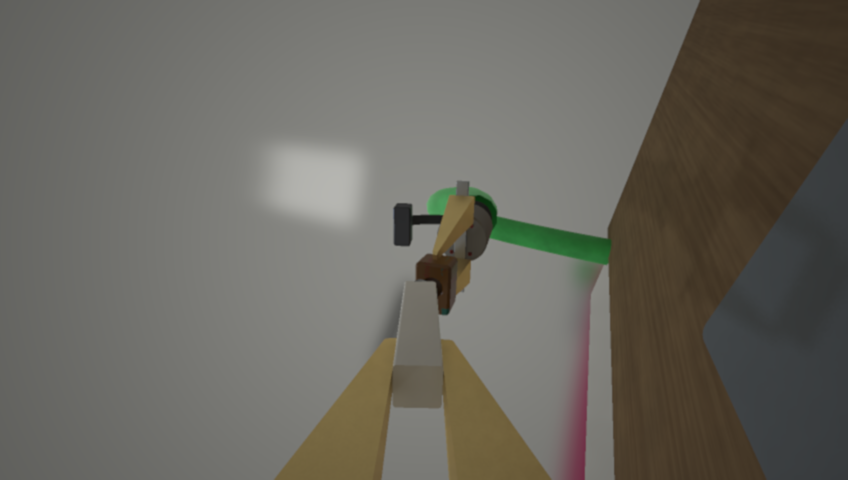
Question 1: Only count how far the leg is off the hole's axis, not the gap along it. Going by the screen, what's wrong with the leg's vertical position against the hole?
It's high
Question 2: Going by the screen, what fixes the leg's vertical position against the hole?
Bring it lower
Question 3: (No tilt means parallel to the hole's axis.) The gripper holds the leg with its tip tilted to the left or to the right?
The tip is tilted to the left.
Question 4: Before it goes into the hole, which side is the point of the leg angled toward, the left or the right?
It's angled toward the left.
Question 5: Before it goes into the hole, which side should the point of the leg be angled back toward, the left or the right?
It should be angled back toward the right.
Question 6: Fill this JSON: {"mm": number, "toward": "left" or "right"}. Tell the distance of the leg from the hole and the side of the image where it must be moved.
{"mm": 5.0, "toward": "right"}
